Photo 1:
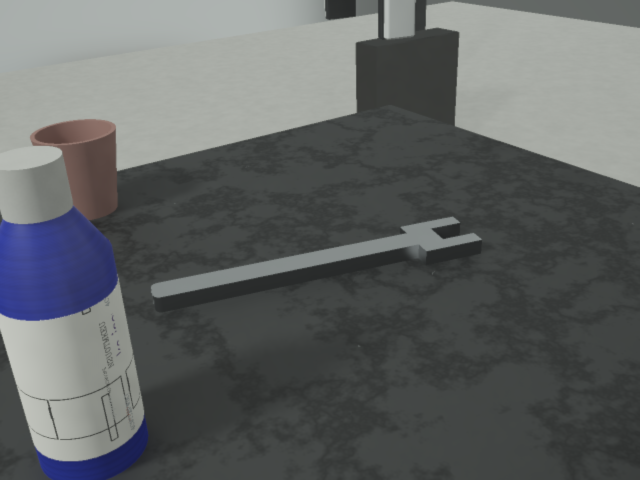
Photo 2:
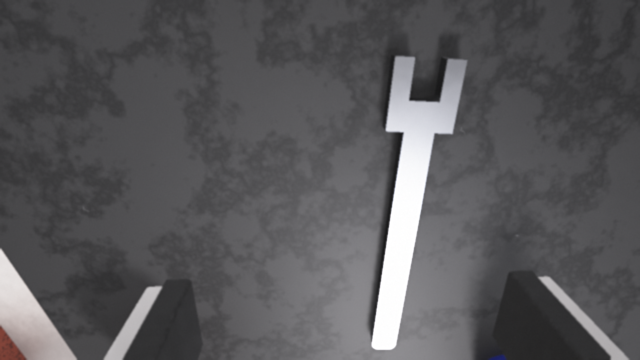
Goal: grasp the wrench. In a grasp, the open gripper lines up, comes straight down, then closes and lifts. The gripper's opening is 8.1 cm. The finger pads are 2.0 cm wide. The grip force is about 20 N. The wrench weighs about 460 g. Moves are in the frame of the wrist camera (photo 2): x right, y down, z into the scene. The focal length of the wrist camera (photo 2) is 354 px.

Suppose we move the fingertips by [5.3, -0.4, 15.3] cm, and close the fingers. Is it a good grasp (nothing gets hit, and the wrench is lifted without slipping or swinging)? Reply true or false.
false

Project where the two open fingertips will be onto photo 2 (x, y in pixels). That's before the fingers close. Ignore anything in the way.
[350, 225] and [464, 222]

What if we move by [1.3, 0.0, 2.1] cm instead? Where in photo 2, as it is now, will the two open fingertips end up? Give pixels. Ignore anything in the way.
[259, 289] and [506, 282]

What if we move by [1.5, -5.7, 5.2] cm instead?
[279, 127] and [472, 125]

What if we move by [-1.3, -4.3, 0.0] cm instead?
[150, 149] and [452, 145]
